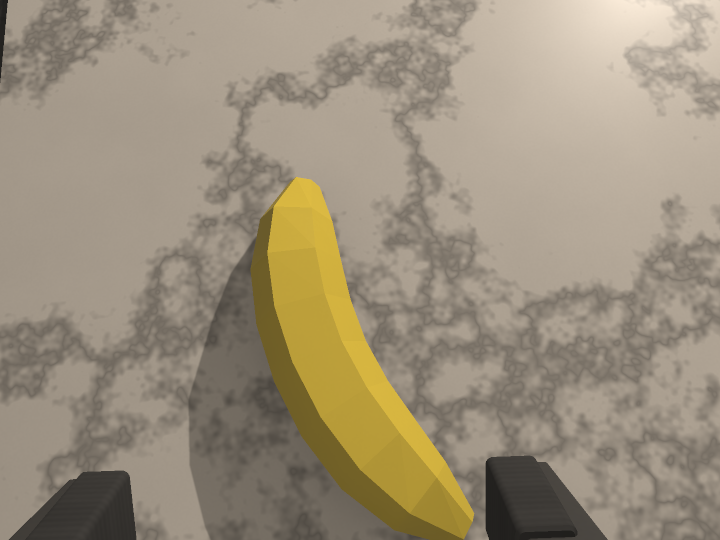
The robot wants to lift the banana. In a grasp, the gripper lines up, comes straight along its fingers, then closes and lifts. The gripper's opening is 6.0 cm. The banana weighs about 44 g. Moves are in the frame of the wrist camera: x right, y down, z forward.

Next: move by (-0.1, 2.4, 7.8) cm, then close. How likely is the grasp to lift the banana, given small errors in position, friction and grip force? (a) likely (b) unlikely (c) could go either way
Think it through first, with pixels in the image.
Open fingertips: (222, 492) and (428, 484)
Their height above the table: -0.5 cm
Way in: a finger hits the banana at (439, 527).
Answer: b

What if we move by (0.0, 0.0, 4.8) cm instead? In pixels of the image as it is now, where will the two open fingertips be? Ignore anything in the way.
(201, 436) and (447, 427)

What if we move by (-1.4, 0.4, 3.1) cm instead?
(118, 474) and (393, 464)

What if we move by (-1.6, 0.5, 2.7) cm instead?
(105, 483) and (387, 473)

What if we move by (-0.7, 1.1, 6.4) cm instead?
(188, 463) and (411, 455)
